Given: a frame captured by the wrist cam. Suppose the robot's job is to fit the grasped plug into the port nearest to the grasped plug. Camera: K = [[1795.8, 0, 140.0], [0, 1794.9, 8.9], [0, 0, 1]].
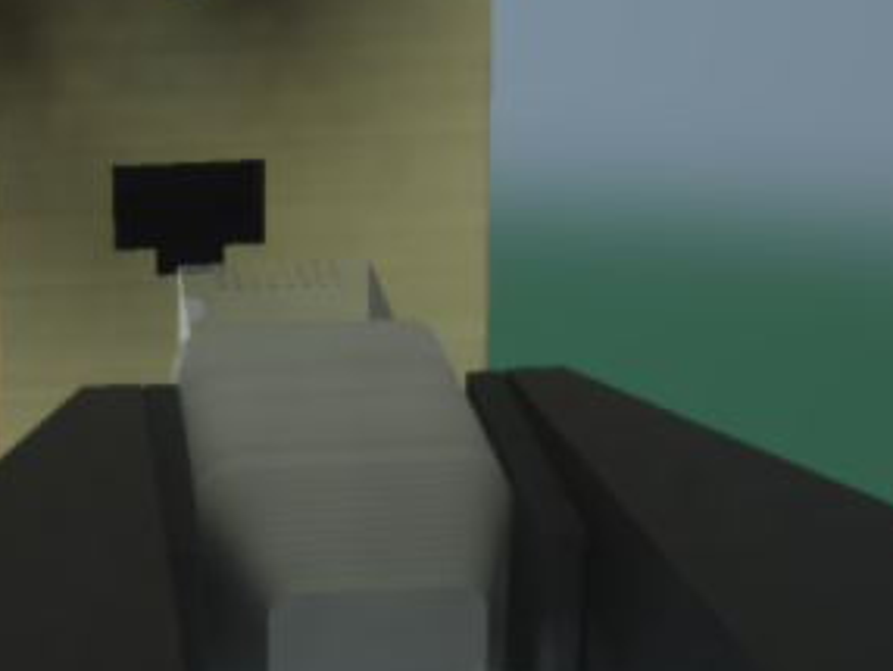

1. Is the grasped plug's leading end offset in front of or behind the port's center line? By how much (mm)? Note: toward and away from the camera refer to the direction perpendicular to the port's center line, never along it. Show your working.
Tip at (273, 310), port at (189, 205)
Gap along the axis ≈ 30.5 mm
Pushed straight in, it lands at (215, 168)
Its miss has a component of 25.4 px toward the viewer
Scale that way ≈ 12.24 px/mm
Offset = 25.4 / 12.24 = 2.1 mm
=> in front, 2.1 mm

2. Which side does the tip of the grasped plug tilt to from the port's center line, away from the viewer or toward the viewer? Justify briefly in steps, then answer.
If it were straight, the grasped plug would be seen about 23° from end-on
It's seen about 25° from end-on
Its rear end leans 25 - 23 = 2° away from the viewer, so its tip points toward the viewer
=> toward

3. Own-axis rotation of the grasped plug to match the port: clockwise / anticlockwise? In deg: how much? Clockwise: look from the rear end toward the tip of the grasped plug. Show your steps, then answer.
Across its tip, its midline runs from (179, 314) to (367, 306)
Matched to the port, that would run from (179, 314) to (367, 306)
So it's rolled about 0°
=> 0°

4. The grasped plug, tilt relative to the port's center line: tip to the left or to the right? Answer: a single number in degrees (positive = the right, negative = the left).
3
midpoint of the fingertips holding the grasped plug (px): (321, 475)
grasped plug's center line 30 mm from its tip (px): (352, 586)
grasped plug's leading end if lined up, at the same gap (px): (239, 356)
